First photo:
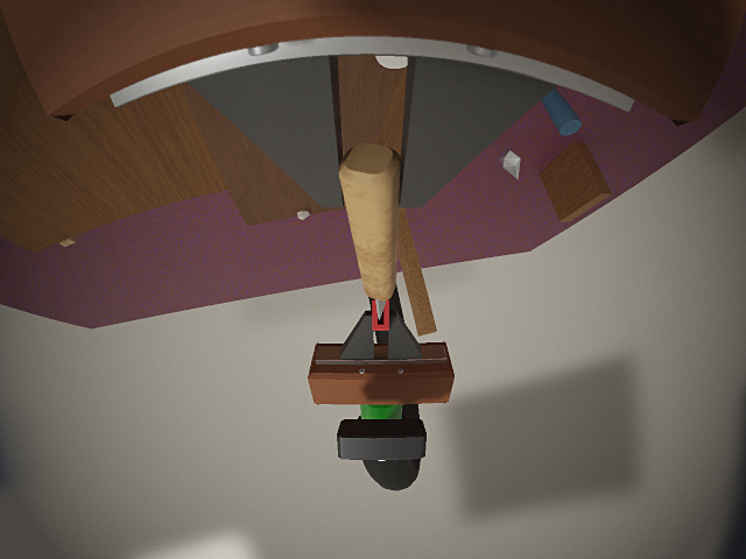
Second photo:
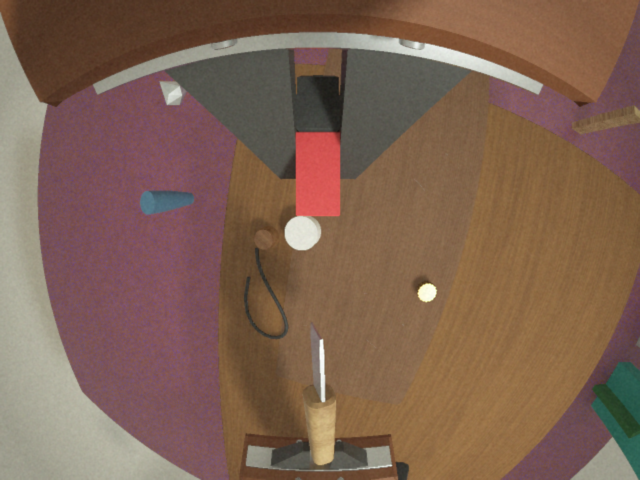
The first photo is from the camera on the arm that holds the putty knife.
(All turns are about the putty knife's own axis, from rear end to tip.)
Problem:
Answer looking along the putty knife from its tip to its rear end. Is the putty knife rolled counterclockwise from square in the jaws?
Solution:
yes

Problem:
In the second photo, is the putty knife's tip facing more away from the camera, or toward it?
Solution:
toward
